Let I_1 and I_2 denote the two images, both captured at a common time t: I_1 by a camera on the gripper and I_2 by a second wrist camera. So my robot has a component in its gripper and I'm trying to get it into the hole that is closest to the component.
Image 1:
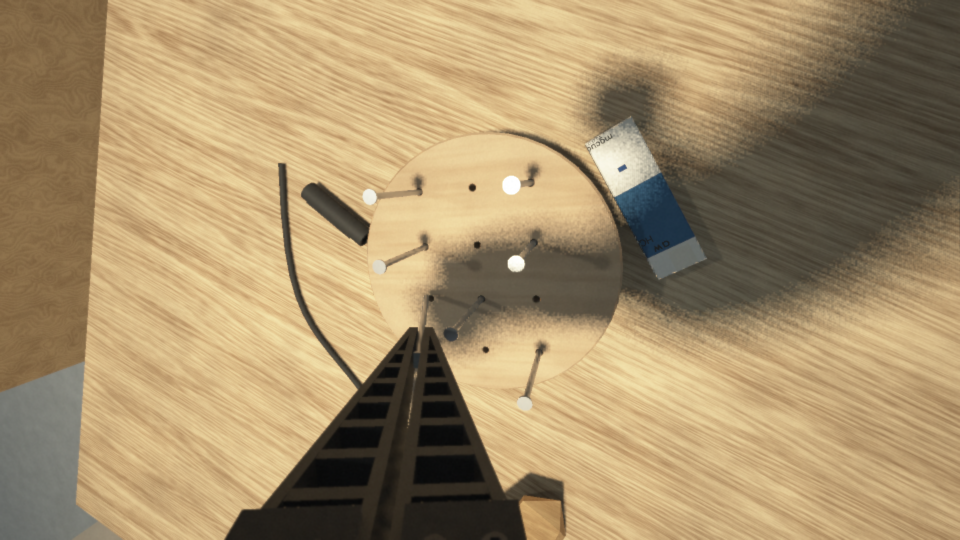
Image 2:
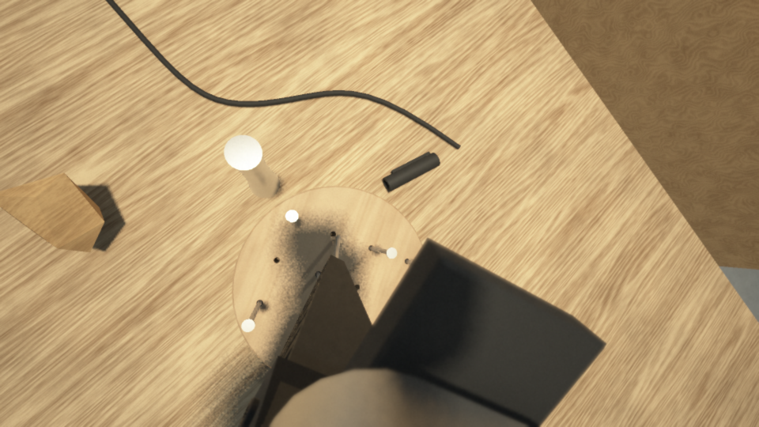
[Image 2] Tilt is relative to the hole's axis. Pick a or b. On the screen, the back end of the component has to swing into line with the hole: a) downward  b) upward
b
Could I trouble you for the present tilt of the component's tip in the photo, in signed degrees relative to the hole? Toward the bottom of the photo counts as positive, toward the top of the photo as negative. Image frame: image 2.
-18°
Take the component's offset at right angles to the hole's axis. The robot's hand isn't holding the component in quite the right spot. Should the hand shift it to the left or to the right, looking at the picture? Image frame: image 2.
It should shift it to the left.
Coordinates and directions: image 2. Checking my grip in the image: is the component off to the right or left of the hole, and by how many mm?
Right, 3 mm
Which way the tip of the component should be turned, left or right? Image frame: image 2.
It should be turned to the left.
